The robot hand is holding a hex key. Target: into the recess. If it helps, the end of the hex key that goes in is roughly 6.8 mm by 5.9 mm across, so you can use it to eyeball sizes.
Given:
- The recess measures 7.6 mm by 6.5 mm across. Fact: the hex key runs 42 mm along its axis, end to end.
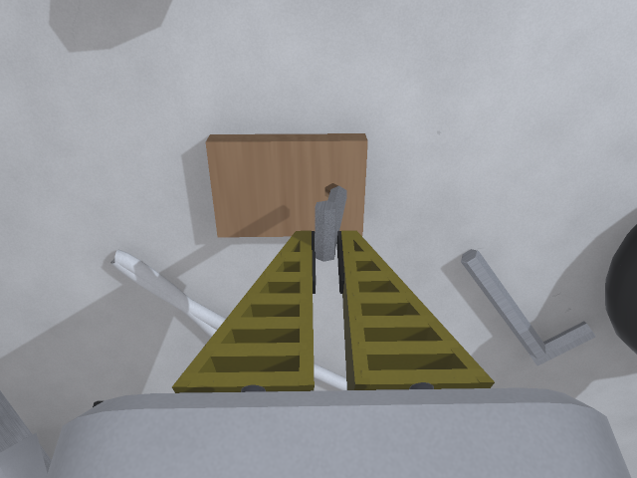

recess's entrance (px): [332, 191]
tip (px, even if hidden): [338, 193]
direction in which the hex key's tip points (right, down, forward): [0.14, -0.50, 0.85]
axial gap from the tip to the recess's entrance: 0.0166 m
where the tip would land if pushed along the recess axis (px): [336, 176]
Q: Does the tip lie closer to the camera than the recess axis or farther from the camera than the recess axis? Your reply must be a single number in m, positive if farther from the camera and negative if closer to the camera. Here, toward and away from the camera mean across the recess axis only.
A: -0.0063
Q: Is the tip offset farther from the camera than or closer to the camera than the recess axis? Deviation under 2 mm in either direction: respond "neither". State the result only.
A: closer
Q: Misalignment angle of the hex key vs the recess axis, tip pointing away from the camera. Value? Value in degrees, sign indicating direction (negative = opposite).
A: +1
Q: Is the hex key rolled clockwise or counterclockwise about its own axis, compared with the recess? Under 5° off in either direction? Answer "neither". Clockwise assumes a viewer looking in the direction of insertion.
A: neither
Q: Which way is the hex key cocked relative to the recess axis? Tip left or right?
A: right
